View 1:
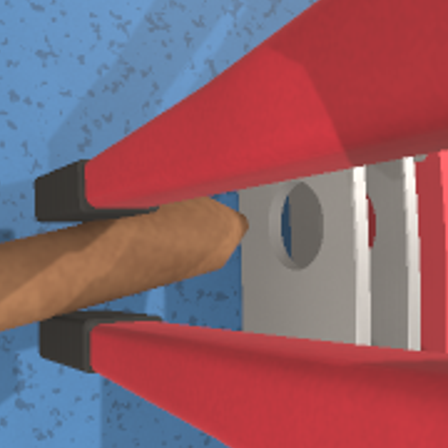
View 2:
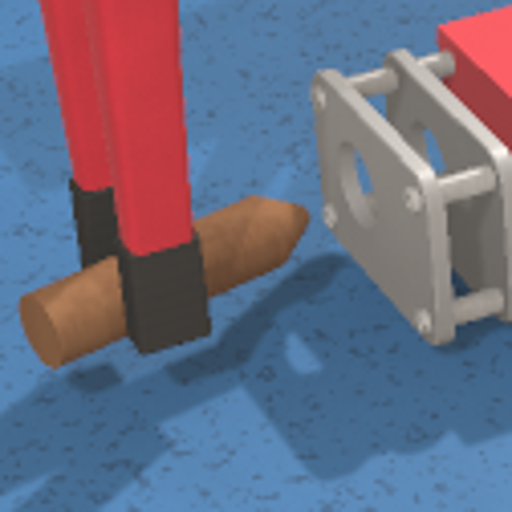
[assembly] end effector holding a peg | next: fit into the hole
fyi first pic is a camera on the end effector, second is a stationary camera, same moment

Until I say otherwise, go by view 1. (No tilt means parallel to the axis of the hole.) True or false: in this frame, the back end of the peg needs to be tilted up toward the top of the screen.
True

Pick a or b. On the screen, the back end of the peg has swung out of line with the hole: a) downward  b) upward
a

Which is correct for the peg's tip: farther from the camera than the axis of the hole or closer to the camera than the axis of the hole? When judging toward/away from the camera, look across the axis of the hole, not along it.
Farther

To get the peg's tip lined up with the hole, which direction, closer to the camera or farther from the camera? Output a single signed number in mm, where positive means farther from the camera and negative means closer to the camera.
-3.6

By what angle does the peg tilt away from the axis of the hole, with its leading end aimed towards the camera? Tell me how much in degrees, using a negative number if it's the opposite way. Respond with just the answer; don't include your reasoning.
0

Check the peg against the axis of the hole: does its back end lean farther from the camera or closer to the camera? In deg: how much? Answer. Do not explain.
0°
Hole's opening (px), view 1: (294, 225)
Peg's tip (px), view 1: (243, 223)
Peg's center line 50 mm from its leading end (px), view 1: (15, 283)
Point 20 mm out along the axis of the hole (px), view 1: (217, 226)
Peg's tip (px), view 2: (304, 214)
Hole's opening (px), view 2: (356, 185)
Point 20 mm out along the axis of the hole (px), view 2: (262, 212)
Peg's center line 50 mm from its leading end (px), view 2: (85, 311)
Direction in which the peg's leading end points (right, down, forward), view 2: [0.75, -0.36, 0.55]
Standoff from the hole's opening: 11.1 mm
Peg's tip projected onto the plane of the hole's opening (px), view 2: (356, 199)
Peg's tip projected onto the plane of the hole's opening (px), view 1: (284, 222)

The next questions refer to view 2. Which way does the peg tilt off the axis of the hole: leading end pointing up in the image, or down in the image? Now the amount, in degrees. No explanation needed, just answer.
Up, 7°

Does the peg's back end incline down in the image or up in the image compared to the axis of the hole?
Down
